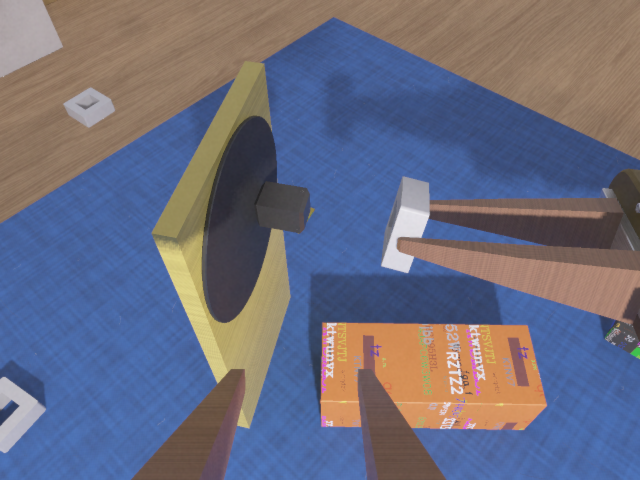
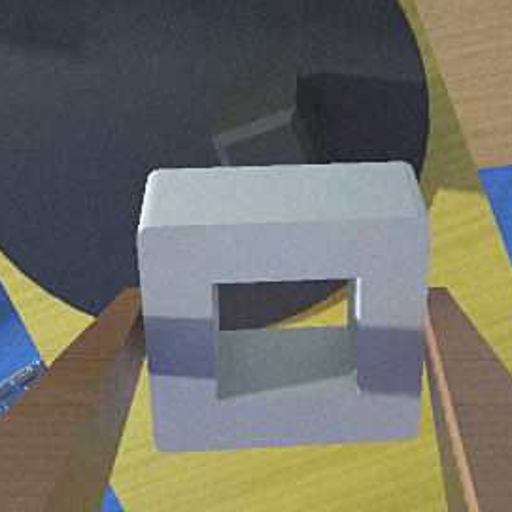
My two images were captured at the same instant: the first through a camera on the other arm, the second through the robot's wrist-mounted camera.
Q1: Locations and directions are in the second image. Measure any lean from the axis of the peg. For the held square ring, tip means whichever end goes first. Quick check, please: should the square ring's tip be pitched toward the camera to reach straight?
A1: No

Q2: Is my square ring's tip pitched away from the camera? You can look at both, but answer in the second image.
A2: No.

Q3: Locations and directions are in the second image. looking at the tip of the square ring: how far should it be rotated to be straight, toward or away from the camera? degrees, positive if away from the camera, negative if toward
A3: +7°

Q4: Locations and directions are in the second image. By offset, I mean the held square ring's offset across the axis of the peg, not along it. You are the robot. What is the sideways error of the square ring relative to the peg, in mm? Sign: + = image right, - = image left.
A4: +3.6 mm

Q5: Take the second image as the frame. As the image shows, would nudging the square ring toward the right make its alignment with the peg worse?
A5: Yes

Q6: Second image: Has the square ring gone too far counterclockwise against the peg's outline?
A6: No

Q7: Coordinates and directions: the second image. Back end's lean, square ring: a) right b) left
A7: a

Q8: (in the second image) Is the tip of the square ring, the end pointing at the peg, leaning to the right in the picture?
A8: No

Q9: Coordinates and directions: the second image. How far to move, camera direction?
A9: 1.7 mm away from the camera.

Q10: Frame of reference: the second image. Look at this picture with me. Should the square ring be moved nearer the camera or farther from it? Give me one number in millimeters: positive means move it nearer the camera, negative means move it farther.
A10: -1.7 mm
